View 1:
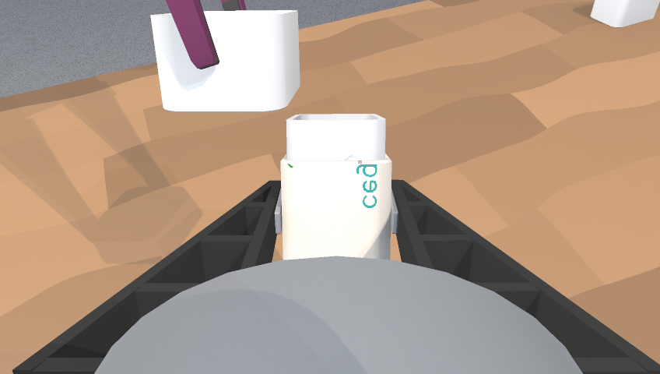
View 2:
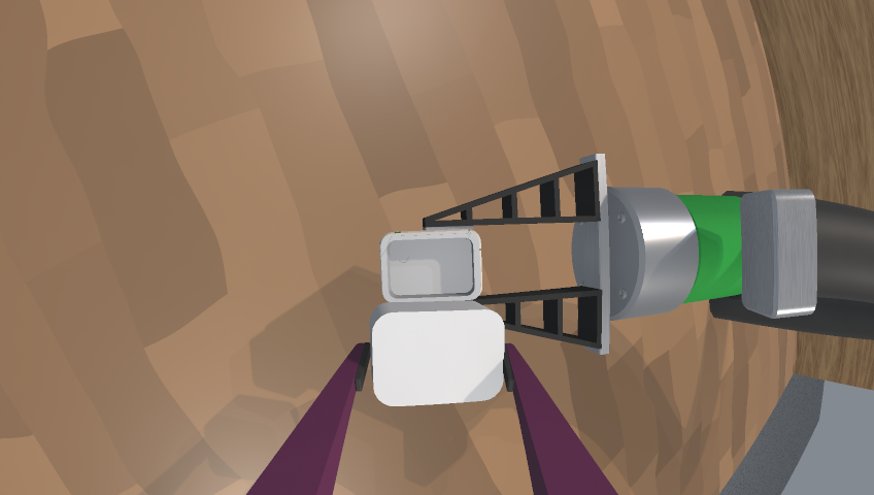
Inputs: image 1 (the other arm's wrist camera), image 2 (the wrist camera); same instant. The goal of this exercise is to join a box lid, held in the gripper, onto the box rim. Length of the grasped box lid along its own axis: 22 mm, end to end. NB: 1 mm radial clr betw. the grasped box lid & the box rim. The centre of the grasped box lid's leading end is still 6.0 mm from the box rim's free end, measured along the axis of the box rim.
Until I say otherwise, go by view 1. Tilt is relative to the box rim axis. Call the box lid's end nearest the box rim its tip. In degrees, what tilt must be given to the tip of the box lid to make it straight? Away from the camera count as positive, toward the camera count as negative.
-10°
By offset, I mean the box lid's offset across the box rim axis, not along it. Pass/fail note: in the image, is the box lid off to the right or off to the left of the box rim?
Off to the left
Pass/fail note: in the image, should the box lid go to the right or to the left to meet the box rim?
To the right
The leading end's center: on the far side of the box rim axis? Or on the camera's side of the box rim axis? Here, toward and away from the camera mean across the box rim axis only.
Far side
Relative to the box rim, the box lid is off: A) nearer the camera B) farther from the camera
B
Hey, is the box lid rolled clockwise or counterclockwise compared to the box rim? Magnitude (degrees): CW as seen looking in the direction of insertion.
2 degrees clockwise
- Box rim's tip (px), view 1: (335, 116)
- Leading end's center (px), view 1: (239, 95)
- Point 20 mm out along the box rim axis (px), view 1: (335, 42)
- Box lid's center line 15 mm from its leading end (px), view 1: (234, 40)
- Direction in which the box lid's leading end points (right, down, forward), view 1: [0.01, 0.93, 0.37]
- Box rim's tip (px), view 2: (430, 268)
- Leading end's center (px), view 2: (429, 343)
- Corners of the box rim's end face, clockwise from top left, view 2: (380, 236), (478, 232), (480, 299), (383, 302)
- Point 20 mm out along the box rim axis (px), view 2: (429, 273)
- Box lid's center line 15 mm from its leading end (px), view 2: (436, 353)
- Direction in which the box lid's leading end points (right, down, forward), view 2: [-0.18, -0.03, 0.98]
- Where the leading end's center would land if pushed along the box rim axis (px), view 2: (429, 339)
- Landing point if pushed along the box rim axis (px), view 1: (240, 117)
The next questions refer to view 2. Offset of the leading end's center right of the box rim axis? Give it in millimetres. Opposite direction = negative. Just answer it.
0
